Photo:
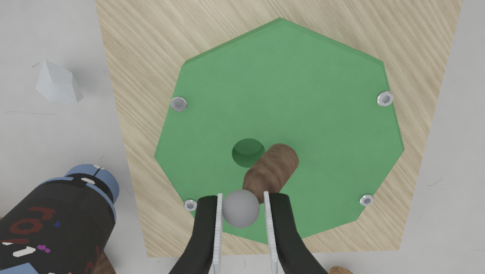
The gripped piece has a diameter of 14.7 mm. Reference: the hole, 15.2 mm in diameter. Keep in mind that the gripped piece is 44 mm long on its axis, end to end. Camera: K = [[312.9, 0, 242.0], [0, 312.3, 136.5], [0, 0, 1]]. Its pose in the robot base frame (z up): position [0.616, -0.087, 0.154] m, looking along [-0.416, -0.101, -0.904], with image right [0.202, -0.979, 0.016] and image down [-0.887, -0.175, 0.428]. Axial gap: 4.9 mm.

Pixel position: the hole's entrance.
[248, 153]

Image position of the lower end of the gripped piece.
[283, 157]

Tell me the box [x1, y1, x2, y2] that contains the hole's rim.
[231, 138, 265, 167]

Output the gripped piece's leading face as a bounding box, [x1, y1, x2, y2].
[269, 143, 298, 171]

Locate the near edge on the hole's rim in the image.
[245, 138]

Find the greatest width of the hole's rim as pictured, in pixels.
34 px

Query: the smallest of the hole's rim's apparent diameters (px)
29 px

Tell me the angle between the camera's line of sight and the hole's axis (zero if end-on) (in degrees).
28.4°

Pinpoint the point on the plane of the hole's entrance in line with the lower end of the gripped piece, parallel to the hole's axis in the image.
[281, 152]

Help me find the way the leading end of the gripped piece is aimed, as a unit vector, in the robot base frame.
[0.16, -0.49, -0.86]

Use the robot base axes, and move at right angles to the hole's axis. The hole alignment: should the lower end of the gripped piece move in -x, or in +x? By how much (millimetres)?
-x, 3.4 mm

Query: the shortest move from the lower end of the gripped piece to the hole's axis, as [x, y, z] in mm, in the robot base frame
[-3.4, 14.6, 0.0]

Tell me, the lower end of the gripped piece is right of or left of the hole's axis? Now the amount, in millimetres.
Right, 14.8 mm

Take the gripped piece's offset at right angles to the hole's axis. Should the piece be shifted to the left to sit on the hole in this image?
Yes

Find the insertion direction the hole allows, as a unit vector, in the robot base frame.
[0.00, 0.00, -1.00]

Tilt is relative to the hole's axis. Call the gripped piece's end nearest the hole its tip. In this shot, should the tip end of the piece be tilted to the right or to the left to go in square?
It should be tilted to the left.

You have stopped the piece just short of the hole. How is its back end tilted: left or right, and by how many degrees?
Left, 30.7°
